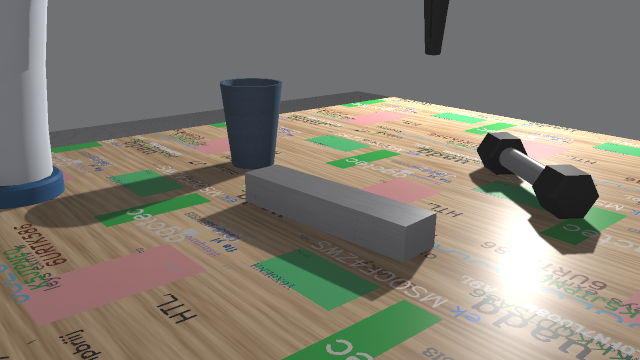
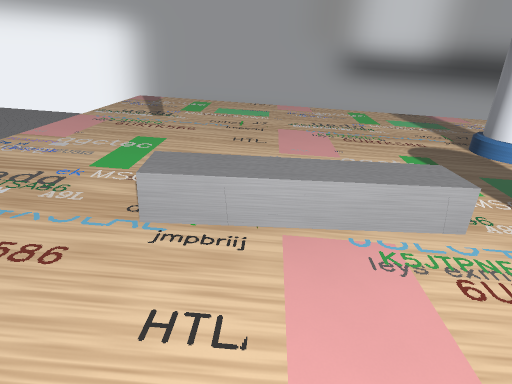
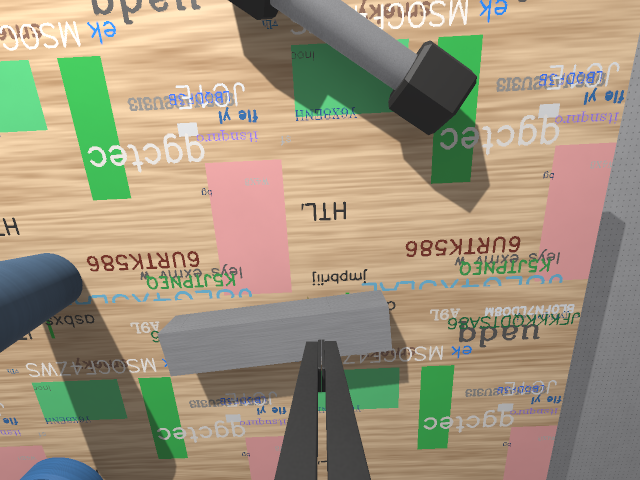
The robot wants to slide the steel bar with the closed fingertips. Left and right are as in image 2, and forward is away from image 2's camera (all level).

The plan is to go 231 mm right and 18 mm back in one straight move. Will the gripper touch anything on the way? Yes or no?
No
